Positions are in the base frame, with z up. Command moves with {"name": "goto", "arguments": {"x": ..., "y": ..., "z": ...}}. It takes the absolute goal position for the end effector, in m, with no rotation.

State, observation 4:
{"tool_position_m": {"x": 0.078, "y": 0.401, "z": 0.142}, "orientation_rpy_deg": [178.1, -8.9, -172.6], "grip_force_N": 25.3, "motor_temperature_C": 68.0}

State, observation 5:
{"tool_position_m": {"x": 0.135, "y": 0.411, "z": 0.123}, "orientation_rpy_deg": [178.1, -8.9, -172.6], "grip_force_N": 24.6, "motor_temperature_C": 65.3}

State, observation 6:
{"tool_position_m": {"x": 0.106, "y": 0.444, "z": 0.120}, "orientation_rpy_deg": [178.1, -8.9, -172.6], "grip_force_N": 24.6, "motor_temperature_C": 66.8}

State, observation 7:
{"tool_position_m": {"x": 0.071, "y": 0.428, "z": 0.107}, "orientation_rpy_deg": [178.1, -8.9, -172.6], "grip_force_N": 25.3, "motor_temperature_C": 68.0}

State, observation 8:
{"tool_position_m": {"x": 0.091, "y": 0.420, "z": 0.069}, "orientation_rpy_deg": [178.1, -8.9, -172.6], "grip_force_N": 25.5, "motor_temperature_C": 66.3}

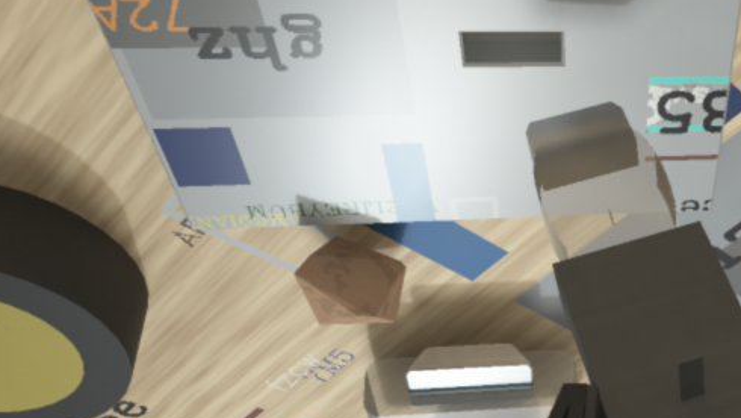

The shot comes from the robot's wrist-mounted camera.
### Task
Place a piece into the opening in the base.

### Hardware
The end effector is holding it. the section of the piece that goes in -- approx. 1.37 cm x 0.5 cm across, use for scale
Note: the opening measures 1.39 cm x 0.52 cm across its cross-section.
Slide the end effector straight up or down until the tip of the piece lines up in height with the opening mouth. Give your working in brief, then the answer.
Now at {"x": 0.091, "y": 0.420, "z": 0.069}
Move by {"x": 0.000, "y": 0.000, "z": -0.013}
x: 0.091 + 0.000 = 0.091
y: 0.420 + 0.000 = 0.420
z: 0.069 - 0.013 = 0.056
Answer: {"name": "goto", "arguments": {"x": 0.091, "y": 0.420, "z": 0.056}}
